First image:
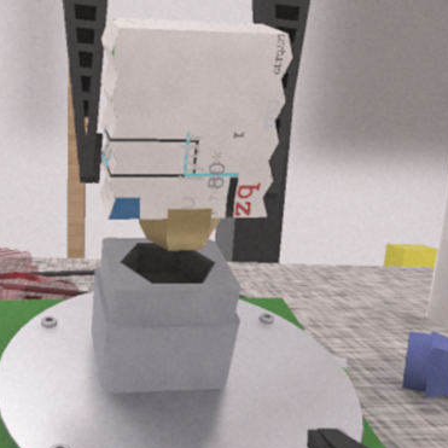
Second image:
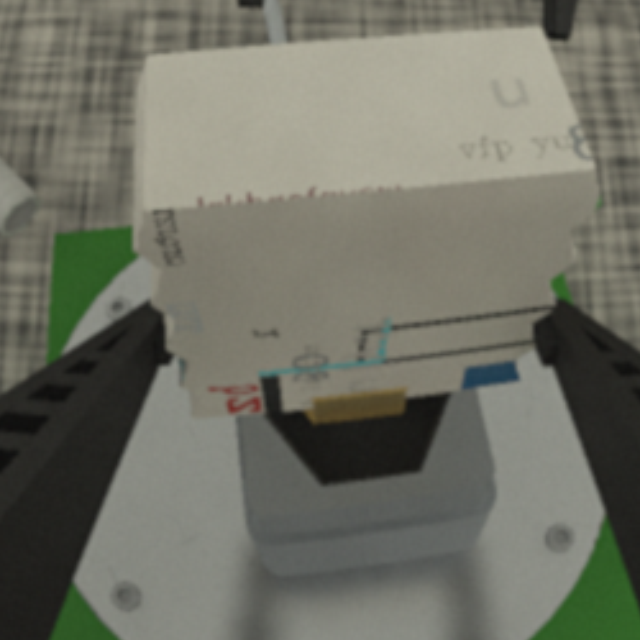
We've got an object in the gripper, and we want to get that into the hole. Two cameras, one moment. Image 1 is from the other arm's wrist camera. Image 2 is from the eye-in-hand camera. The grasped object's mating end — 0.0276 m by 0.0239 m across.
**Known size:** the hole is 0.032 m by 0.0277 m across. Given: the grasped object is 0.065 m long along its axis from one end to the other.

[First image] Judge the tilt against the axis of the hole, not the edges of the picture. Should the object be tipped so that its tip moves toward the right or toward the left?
Its tip should move toward the left.

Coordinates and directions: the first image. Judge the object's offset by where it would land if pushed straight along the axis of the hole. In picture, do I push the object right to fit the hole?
No

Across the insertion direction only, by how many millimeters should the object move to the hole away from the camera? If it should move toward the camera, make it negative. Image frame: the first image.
+1.9 mm

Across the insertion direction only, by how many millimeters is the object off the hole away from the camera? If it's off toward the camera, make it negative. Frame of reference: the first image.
-1.9 mm

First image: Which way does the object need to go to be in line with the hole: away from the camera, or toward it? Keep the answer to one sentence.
It needs to go away from the camera.
